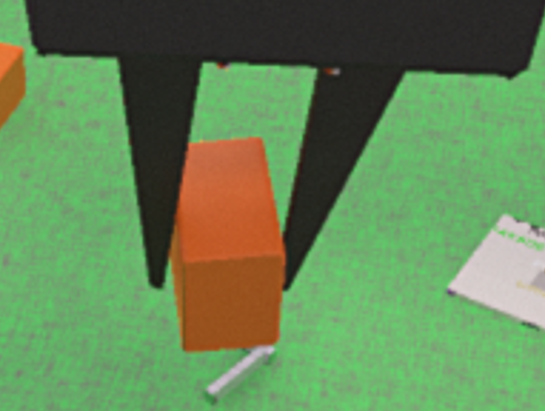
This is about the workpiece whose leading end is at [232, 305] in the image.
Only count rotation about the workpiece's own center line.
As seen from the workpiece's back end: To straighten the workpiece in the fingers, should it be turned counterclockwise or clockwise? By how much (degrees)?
10° counterclockwise
